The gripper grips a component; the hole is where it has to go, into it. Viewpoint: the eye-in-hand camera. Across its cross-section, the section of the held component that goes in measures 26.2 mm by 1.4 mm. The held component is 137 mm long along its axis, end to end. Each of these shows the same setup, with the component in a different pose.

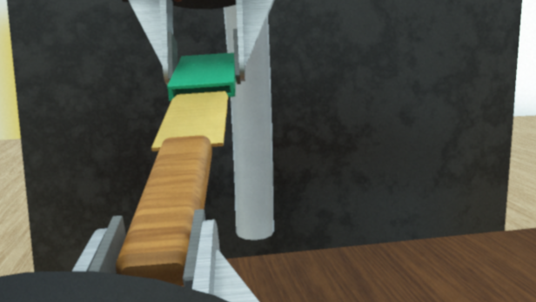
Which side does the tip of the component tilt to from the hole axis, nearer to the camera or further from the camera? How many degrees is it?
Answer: nearer, 0.1°
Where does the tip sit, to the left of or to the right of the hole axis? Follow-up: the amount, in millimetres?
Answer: right, 0.2 mm
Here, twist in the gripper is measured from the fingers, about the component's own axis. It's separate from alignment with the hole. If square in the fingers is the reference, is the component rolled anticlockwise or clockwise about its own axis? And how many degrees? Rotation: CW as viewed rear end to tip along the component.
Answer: 0.0°
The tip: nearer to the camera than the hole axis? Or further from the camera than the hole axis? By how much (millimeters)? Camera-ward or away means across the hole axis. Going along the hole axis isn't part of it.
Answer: nearer, 0.3 mm
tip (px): (201,93)
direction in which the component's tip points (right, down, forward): [-0.06, -0.37, 0.93]

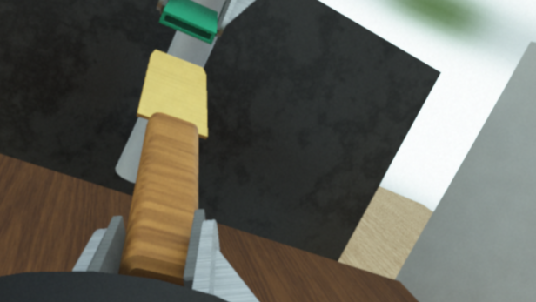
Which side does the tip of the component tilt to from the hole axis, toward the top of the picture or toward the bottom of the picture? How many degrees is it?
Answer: up, 5.9°
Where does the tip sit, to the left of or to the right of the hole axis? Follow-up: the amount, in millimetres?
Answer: right, 0.3 mm
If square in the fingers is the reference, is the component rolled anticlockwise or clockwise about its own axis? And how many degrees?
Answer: clockwise, 28.6°
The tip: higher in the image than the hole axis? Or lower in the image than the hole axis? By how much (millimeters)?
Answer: lower, 0.4 mm
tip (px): (179,59)
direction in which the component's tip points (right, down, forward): [-0.13, -0.50, 0.86]
